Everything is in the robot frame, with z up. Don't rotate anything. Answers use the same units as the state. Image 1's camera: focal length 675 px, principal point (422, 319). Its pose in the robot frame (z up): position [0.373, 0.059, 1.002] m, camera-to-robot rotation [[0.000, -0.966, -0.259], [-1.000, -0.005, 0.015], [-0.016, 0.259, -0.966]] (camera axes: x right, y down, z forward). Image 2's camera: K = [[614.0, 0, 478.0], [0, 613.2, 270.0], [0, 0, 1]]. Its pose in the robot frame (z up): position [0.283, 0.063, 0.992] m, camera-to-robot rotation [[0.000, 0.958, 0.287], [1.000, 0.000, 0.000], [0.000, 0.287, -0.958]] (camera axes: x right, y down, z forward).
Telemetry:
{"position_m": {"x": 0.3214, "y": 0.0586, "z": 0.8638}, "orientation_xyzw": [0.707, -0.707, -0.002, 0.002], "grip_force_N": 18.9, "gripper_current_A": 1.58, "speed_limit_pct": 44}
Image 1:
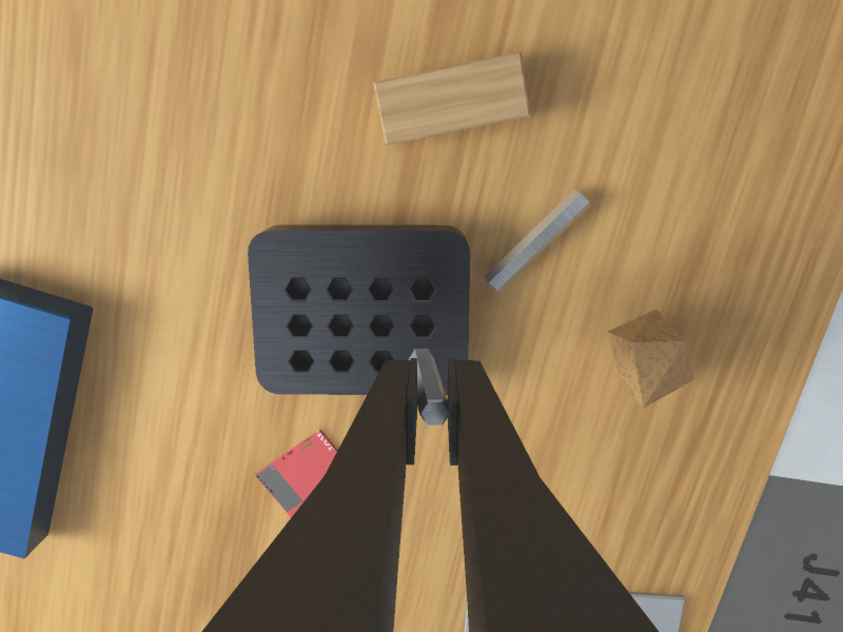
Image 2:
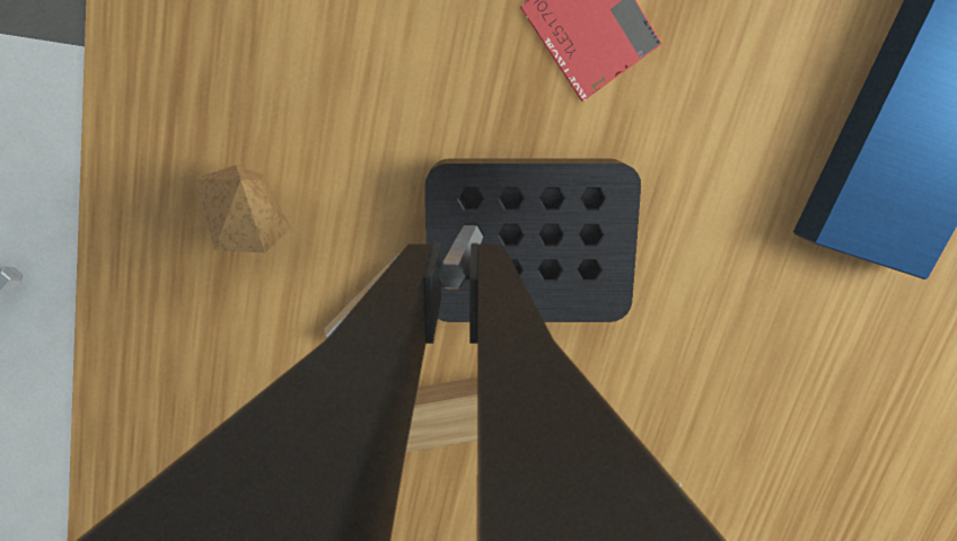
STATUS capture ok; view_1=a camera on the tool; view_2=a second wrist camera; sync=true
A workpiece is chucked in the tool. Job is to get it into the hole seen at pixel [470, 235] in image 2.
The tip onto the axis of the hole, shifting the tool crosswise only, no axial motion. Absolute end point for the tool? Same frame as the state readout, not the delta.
{"x": 0.3252, "y": 0.0585, "z": 0.8638}
